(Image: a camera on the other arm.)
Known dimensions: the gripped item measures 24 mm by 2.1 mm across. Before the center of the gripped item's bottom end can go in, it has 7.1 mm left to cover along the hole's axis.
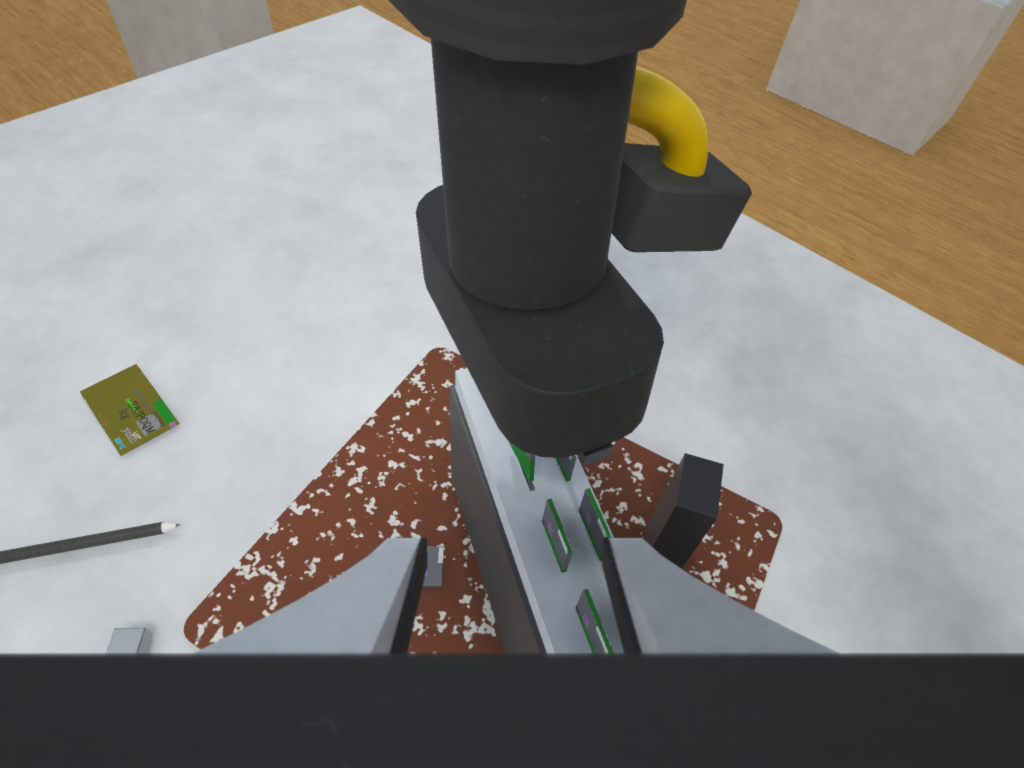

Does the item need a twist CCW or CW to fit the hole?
It needs a 4.6° twist CW.
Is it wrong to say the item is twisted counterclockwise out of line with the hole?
No
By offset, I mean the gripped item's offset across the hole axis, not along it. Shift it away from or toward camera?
Away
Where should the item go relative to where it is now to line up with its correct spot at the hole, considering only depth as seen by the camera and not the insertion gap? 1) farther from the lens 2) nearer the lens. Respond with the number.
1
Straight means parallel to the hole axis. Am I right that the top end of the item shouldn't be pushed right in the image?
No
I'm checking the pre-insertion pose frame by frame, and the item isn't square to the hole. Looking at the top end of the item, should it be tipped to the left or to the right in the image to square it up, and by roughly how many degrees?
To the right, about 3.6°
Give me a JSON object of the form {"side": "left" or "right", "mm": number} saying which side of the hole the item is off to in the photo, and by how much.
{"side": "left", "mm": 2.0}
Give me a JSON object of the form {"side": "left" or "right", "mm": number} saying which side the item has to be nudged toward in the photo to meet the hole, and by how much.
{"side": "right", "mm": 2.0}
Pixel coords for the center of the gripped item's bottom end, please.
(520, 460)
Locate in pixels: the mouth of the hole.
(523, 467)
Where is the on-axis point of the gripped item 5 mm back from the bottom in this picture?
(520, 453)
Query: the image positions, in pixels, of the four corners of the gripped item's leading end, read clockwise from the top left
(507, 440), (512, 439), (533, 480), (529, 482)
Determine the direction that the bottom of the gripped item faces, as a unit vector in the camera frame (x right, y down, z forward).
[-0.01, 0.65, 0.76]
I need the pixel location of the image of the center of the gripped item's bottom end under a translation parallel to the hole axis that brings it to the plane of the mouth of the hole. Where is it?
(519, 468)
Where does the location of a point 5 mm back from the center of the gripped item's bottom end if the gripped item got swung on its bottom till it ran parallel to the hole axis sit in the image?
(521, 454)
